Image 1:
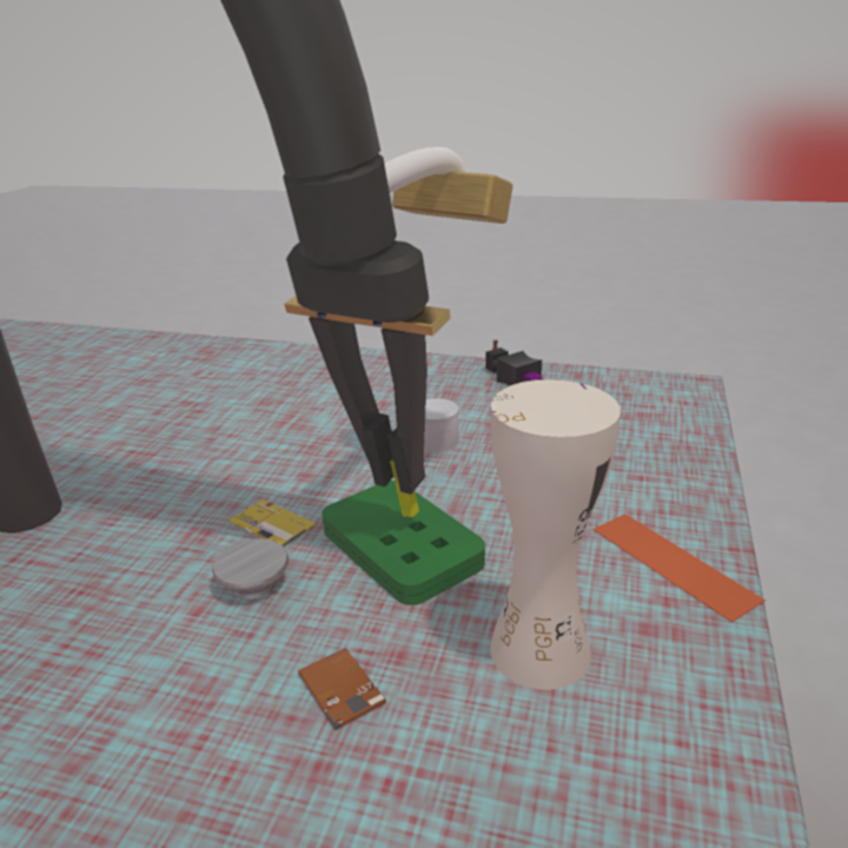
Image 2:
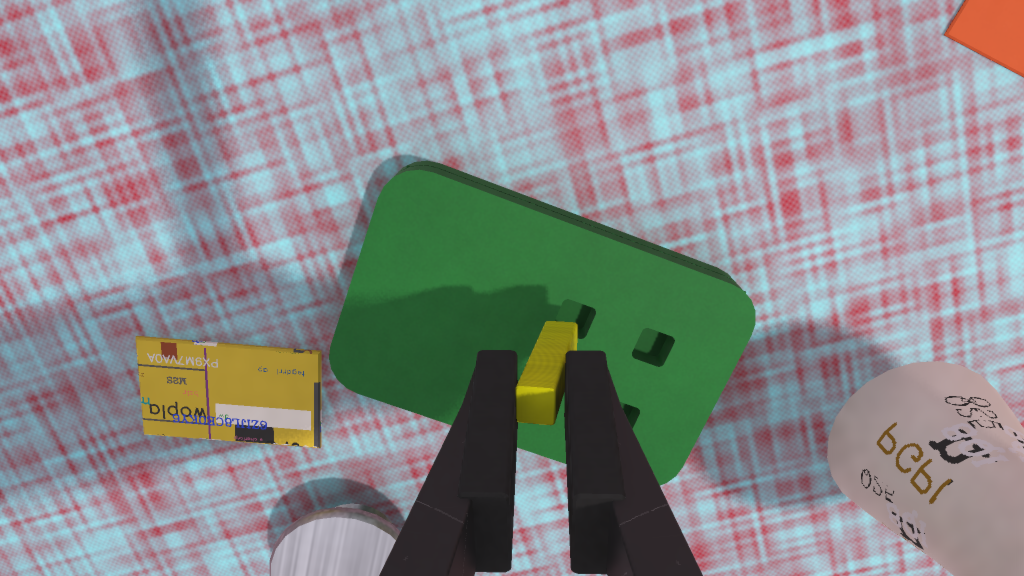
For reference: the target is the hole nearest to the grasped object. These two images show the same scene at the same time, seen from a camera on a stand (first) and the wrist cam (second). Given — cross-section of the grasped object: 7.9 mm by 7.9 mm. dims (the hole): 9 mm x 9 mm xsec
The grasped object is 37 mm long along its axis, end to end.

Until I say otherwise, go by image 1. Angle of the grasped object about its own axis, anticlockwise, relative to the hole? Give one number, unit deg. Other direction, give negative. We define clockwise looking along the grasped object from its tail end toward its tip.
+21

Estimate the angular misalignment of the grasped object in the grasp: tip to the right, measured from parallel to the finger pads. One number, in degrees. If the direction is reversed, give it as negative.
+9

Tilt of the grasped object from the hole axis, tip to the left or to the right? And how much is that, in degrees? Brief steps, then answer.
Tip at [410, 513]
10 mm back along its center line: [407, 499]
If it were straight, that would be at [410, 499]
The difference has a component of 2.5 px to the left
At about 1.66 px/mm, that's 2.5 / 1.66 = 1.5 mm
Its tail end leans asin(1.5 / 10) = 9° that way, so its tip points to the right
Answer: 9° right

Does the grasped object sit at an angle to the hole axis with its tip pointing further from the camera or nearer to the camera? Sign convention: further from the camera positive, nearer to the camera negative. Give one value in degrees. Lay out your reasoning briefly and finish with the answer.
Tip at [410, 513]
10 mm back along its center line: [407, 499]
If it were straight, that would be at [410, 499]
The difference has a component of 1.1 px further from the camera
At about 0.92 px/mm, that's 1.1 / 0.92 = 1.2 mm
Its tail end leans asin(1.2 / 10) = 7° that way, so its tip points nearer to the camera
Answer: -7

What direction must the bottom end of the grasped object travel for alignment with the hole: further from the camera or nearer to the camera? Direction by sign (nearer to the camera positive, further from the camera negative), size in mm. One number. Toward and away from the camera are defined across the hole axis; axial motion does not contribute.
+1.2

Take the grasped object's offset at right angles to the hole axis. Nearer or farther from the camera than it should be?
farther

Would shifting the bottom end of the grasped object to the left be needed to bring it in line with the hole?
No
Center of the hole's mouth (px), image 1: [417, 526]
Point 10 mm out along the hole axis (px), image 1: [417, 512]
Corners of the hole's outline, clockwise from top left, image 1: [407, 525], [419, 520], [427, 526], [416, 532]
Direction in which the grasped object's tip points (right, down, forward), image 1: [0.18, 0.92, 0.36]
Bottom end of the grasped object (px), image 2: [561, 336]
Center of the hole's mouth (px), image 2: [574, 319]
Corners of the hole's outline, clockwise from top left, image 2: [564, 297], [597, 309], [584, 340], [551, 328]
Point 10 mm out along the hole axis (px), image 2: [577, 334]
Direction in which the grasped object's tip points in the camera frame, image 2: [0.20, -0.30, 0.93]
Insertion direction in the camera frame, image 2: [0.01, -0.32, 0.95]
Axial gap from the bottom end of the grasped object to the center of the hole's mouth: 8.7 mm
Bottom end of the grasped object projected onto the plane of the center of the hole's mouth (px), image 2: [559, 323]
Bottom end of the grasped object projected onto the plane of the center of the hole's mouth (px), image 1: [411, 525]
